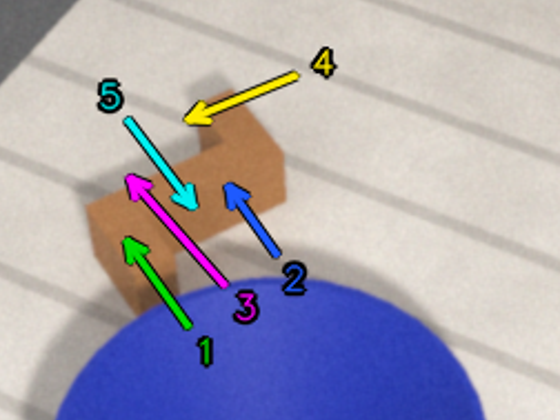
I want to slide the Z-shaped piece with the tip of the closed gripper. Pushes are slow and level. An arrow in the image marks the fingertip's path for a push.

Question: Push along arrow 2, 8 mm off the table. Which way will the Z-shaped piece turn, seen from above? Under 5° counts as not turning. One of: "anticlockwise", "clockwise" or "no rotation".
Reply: anticlockwise
